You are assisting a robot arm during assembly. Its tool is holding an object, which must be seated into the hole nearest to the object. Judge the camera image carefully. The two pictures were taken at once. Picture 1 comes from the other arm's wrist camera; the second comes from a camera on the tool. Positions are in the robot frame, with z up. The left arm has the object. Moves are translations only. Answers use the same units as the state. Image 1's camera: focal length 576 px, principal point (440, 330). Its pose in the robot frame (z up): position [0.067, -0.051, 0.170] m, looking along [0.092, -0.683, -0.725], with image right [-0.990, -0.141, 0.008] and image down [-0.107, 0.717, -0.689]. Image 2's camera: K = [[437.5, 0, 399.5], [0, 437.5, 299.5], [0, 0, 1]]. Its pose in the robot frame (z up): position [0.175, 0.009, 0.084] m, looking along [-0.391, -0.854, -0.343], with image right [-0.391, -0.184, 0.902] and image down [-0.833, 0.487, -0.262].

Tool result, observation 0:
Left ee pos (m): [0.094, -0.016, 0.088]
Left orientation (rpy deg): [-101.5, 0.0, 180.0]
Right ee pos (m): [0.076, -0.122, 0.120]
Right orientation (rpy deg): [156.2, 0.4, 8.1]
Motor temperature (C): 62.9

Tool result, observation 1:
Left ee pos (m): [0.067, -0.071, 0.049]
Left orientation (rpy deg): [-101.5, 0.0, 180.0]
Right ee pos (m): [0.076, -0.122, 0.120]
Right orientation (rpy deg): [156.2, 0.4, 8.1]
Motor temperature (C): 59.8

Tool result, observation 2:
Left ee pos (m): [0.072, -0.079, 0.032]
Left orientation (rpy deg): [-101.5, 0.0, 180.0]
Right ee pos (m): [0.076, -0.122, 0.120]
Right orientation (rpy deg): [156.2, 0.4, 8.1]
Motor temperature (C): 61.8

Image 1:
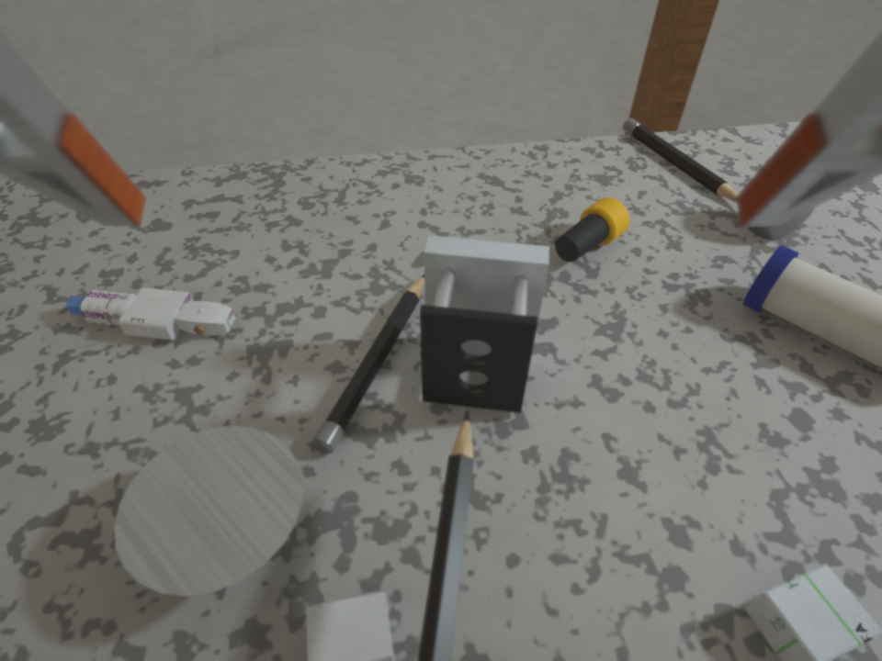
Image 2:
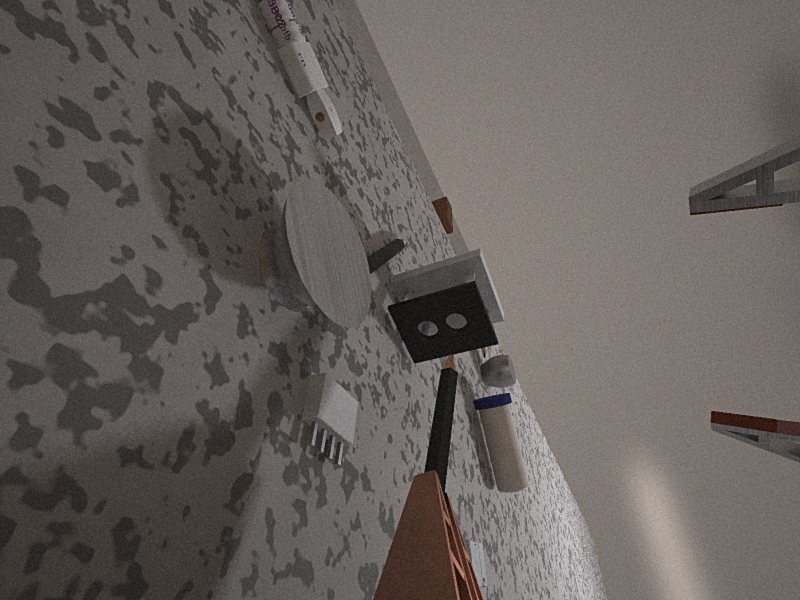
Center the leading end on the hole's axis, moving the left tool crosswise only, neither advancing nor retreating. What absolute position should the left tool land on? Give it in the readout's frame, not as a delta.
[0.072, -0.079, 0.032]

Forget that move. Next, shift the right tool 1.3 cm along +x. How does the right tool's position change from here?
[0.013, 0.000, 0.000]
